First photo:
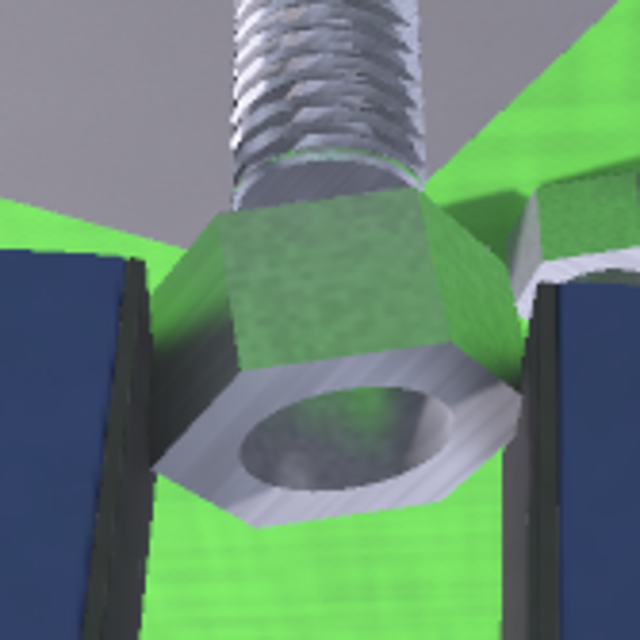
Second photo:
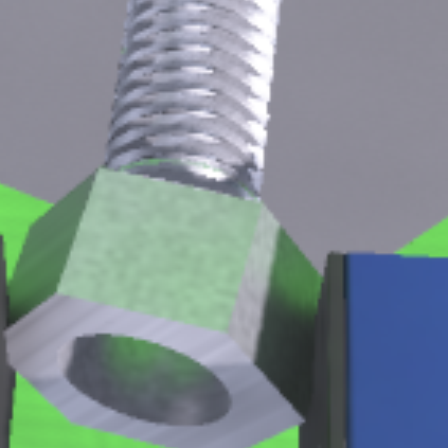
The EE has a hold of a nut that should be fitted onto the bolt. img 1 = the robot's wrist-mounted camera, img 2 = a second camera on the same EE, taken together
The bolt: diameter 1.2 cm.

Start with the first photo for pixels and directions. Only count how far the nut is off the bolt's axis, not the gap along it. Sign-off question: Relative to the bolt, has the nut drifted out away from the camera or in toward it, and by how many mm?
Out away from the camera, 1.2 mm
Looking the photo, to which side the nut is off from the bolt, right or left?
Left
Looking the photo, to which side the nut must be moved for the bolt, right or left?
Right
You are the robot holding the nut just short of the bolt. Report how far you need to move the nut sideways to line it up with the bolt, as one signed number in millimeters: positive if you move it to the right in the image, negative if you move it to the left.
+0.8 mm
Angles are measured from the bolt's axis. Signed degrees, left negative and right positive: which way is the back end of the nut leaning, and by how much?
+8°
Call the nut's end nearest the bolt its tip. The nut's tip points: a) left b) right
a
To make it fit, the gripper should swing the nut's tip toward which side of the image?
Right
